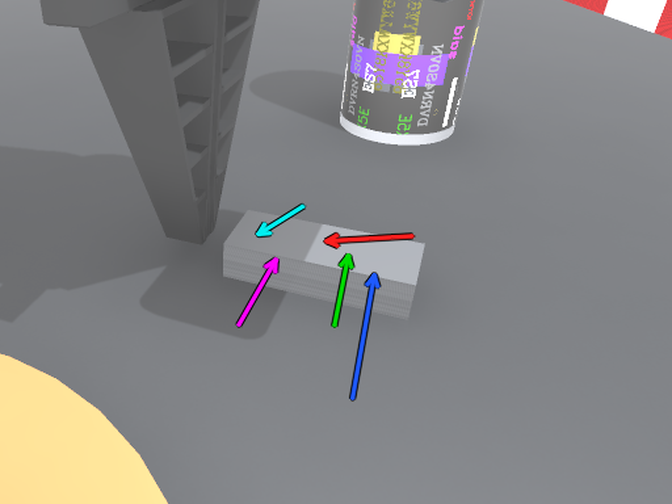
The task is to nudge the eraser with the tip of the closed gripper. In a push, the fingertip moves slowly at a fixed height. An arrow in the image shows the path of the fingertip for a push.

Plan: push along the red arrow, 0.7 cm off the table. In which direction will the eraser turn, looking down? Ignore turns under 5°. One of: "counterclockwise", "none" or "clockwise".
none
